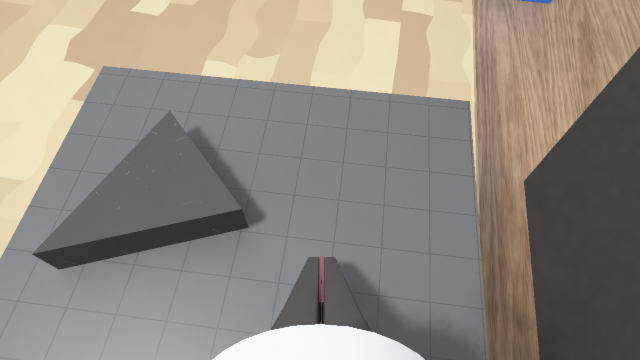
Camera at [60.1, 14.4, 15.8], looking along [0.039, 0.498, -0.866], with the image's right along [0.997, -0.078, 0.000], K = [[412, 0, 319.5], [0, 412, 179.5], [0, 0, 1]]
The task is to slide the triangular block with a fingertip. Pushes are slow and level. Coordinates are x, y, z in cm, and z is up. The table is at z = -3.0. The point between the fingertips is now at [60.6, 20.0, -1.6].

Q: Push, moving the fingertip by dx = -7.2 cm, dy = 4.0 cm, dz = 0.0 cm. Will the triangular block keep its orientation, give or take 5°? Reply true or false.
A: false

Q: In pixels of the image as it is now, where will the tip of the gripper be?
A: [164, 198]

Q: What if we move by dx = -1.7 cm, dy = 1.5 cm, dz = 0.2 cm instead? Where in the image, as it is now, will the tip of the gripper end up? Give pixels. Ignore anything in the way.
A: [281, 238]

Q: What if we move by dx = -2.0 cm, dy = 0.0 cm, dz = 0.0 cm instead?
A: [275, 272]

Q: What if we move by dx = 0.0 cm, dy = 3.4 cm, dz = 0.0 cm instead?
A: [315, 199]

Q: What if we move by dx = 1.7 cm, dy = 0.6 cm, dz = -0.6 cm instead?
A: [357, 257]

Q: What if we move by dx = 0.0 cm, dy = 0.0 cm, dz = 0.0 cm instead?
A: [321, 268]
